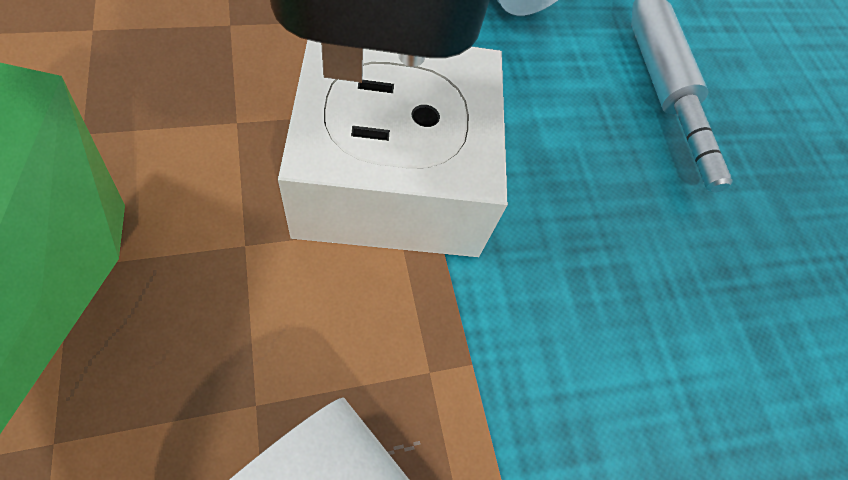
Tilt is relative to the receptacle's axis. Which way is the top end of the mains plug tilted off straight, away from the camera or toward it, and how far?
Toward the camera, 4 degrees
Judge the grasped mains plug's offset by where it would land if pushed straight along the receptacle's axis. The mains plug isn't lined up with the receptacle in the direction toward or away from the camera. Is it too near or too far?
Too near
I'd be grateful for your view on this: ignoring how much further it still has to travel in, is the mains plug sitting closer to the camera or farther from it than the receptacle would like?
closer
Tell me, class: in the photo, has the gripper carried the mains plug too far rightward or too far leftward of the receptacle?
It has carried it too far leftward.
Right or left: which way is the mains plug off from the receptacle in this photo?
It's off to the left.
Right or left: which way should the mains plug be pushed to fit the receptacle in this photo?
It should be pushed to the right.
